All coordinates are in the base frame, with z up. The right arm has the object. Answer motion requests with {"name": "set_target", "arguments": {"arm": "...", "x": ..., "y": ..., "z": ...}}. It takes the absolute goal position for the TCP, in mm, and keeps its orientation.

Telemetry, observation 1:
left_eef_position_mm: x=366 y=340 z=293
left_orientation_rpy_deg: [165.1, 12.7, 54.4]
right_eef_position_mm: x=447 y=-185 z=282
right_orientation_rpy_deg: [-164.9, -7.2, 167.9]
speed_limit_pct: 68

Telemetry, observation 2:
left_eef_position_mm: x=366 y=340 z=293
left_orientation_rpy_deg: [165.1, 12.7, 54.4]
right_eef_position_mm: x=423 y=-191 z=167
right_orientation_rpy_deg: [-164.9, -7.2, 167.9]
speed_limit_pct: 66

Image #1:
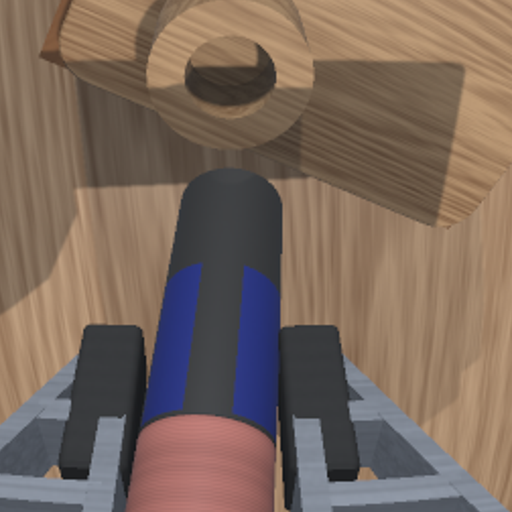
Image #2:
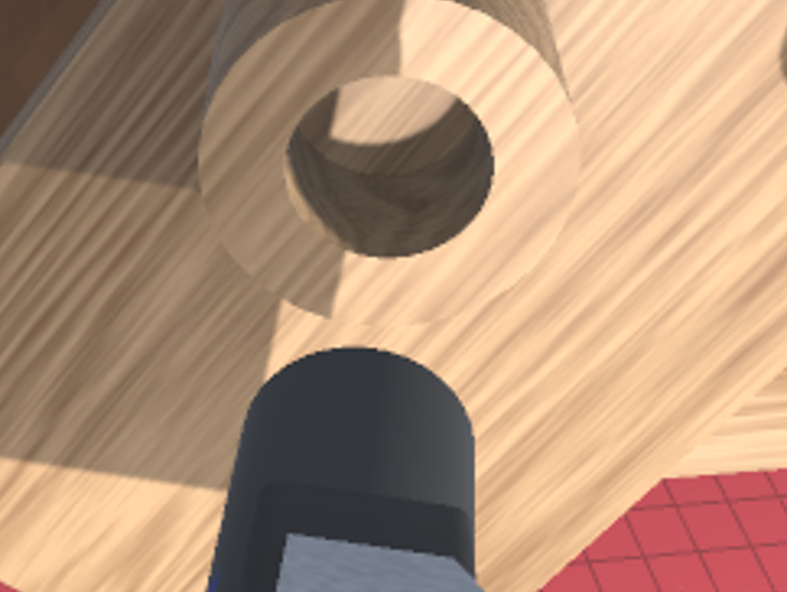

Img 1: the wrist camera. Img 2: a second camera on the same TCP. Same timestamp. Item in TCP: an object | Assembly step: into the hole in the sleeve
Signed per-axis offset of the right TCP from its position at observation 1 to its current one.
x=-24 y=-6 z=-115
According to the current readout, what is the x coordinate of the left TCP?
366
